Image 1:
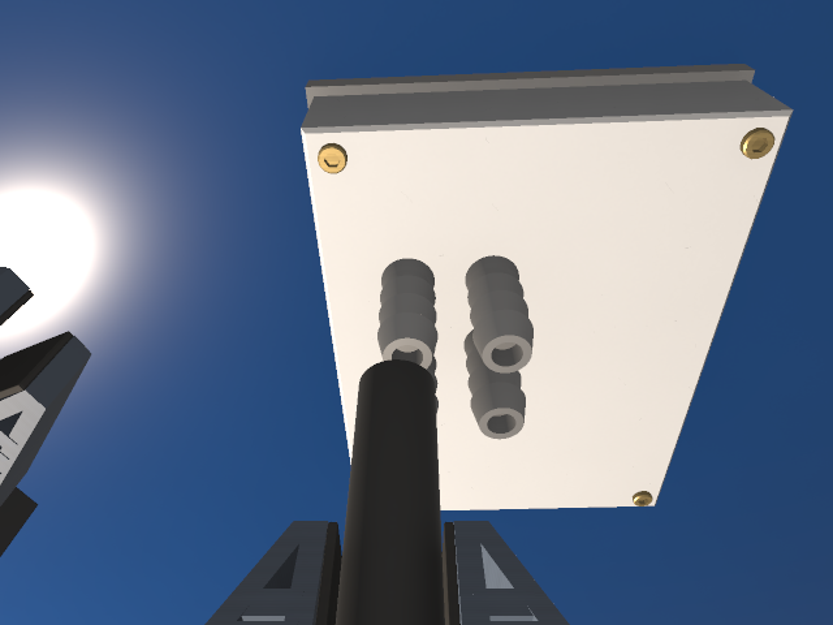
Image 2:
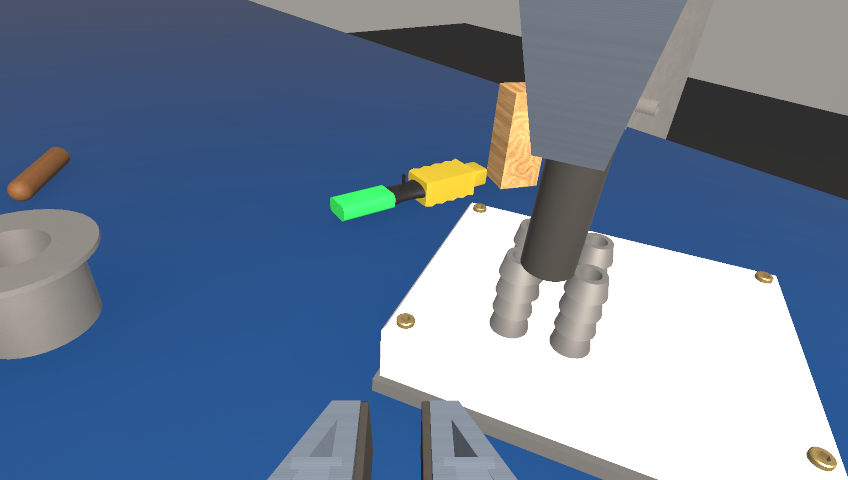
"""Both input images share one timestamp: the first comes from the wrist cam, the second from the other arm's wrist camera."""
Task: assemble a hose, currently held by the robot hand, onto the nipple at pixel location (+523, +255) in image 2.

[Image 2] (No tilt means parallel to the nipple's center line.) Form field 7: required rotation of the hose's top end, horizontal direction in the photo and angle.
Left, 2°

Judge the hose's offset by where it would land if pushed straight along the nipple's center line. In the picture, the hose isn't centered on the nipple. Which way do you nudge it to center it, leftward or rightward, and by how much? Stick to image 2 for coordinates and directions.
Leftward, 7 mm

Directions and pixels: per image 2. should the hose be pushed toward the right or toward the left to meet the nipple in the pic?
toward the left

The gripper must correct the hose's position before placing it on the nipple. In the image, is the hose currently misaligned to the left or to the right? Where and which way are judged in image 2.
To the right

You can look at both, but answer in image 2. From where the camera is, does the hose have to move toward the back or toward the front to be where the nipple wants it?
back

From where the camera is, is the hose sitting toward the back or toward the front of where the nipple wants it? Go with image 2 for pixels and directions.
front
